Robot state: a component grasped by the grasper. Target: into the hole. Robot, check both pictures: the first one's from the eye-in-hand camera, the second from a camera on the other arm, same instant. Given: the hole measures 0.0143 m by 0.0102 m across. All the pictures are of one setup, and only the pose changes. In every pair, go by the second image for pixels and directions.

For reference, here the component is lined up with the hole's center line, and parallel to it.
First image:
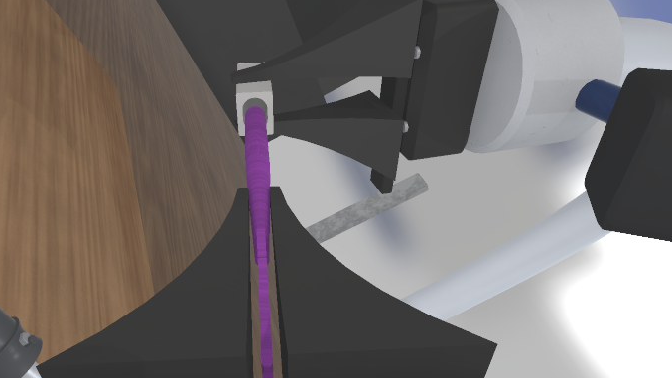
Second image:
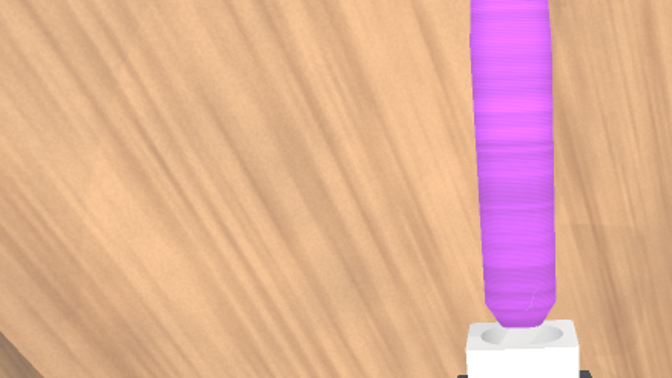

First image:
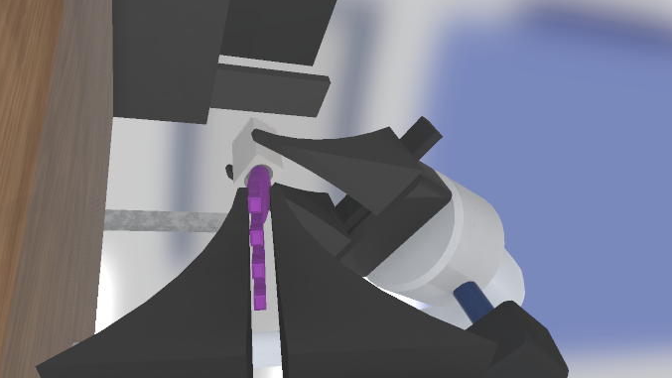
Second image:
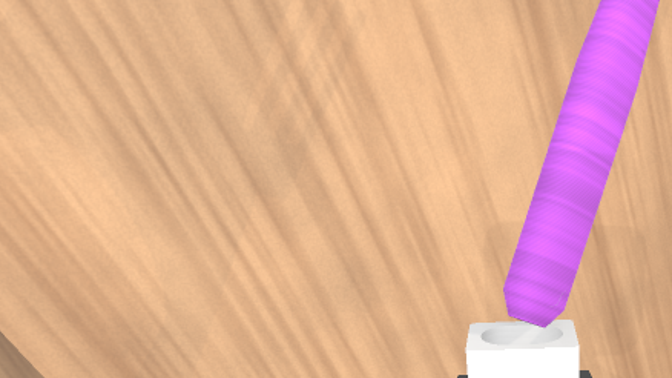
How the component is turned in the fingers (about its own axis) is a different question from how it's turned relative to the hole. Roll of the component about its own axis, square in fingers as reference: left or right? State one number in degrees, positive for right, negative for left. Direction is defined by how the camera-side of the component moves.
0
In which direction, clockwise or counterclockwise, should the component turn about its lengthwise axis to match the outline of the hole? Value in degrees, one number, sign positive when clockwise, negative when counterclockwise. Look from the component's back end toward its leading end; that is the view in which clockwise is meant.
37
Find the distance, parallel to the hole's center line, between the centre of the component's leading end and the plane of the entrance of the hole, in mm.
2.2 mm

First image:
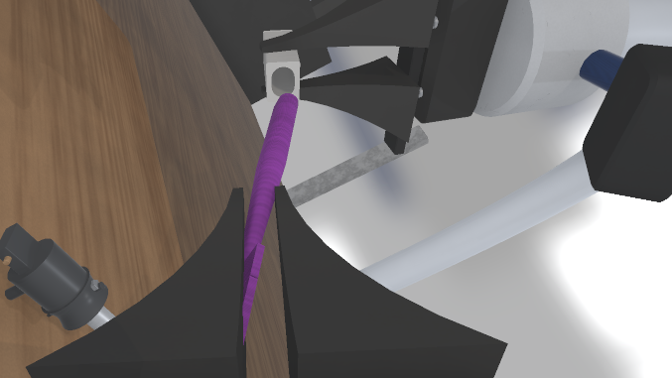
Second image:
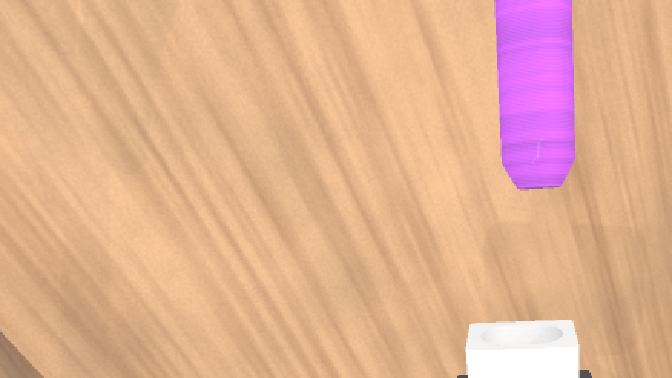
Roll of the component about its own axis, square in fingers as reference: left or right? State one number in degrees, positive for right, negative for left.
-27
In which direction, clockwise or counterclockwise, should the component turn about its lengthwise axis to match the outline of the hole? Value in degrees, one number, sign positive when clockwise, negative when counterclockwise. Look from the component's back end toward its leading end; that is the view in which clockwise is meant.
-27
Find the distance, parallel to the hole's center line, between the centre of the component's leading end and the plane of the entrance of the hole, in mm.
24.5 mm

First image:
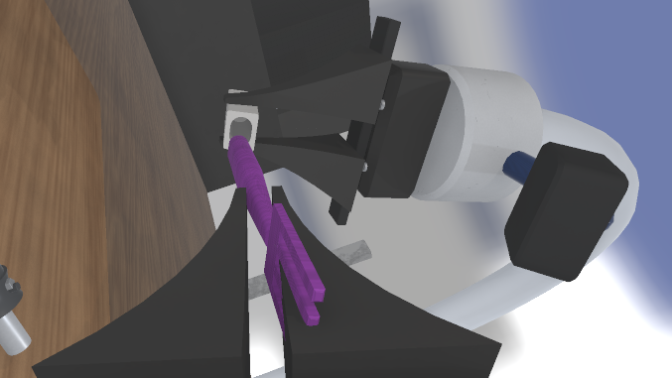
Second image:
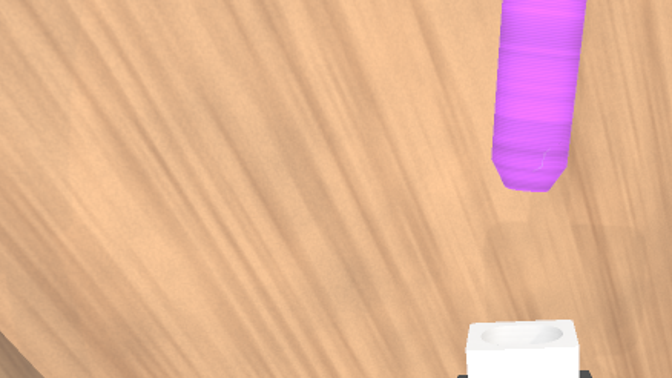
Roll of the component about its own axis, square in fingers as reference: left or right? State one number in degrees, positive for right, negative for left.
-10
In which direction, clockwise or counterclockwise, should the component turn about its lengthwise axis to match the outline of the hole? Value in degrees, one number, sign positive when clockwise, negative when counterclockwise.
1
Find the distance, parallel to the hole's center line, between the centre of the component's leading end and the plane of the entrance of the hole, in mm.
24.4 mm
